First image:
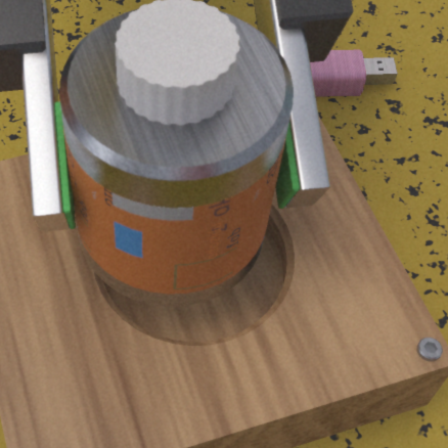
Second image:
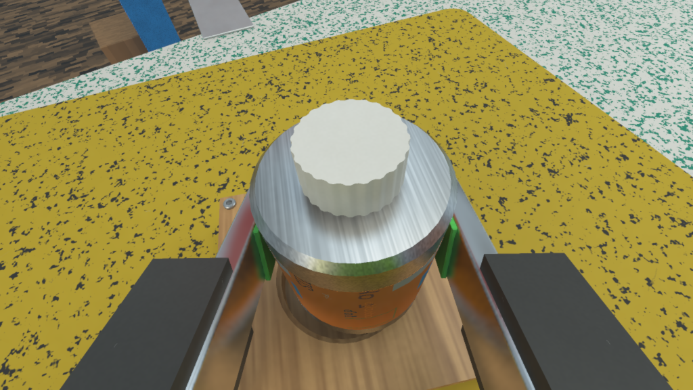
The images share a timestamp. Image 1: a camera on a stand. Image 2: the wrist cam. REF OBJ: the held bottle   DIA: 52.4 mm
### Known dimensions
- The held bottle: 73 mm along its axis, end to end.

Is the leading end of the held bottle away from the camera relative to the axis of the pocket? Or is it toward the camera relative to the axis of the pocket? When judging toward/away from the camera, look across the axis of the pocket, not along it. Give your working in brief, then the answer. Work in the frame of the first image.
The first image: bottom at (170, 226), pocket at (192, 251)
The second image: bottom at (356, 266), pocket at (342, 271)
Let g be the gap along the axis, d the offset away from the first image's camera, and s the offset to the right in the first image
s ≈ -6.6 mm
In the first image it looks 6.8 mm out along the axis: 0.5 g + 0.86 d + 0.02 s = 6.8
In the second image it looks 1.3 mm out along the axis: 0.37 g - 0.9 d + 0.24 s = 1.3
Solving: g = 11.3 mm, d = 1.5 mm
Answer: Away

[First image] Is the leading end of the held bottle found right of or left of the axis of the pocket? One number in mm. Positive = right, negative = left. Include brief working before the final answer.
Bottom at (170, 226), pocket at (192, 251)
Gap along the axis ≈ 11.4 mm
Pushed straight in, it lands at (170, 246)
Its miss has a component of 22.5 px left
Scale that way ≈ 3.42 px/mm
Offset = 22.5 / 3.42 = 6.6 mm
Answer: -6.6
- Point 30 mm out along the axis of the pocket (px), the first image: (195, 194)
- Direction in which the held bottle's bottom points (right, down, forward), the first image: [0.03, 0.58, 0.82]
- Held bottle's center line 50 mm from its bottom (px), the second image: (352, 198)
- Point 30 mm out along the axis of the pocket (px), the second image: (338, 240)
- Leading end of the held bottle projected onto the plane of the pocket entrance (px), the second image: (356, 276)
